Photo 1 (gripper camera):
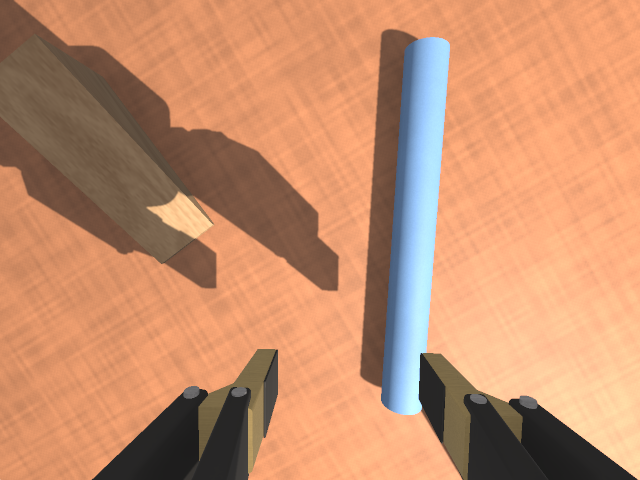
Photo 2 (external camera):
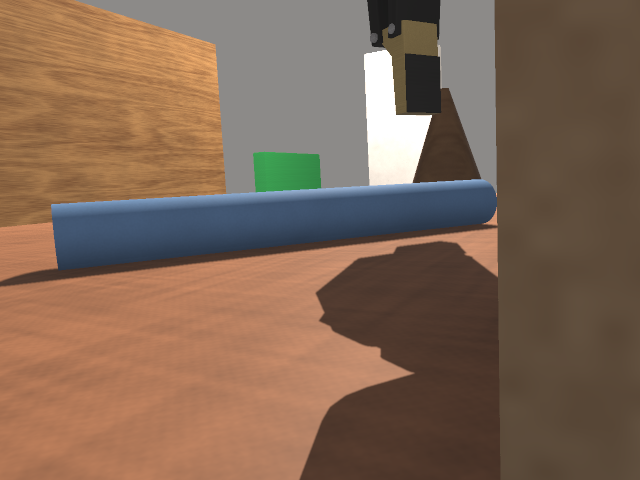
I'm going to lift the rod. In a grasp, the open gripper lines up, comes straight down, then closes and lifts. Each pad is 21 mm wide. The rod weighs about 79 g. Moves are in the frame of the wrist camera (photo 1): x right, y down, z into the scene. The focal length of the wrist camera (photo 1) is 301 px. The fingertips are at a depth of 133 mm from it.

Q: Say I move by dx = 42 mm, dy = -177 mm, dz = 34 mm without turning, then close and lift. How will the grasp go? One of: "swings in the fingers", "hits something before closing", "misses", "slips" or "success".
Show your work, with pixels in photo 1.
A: Open fingertips: [361, 25] and [475, 25]
Their height above the table: 10 mm
Way in: clear.
Between the pads: nothing. They close 3 mm to the side of it.
Answer: misses

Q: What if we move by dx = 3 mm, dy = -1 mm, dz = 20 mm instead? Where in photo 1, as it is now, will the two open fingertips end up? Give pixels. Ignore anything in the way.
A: [289, 353] and [412, 356]

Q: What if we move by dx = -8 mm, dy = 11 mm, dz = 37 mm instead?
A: [272, 363] and [383, 366]
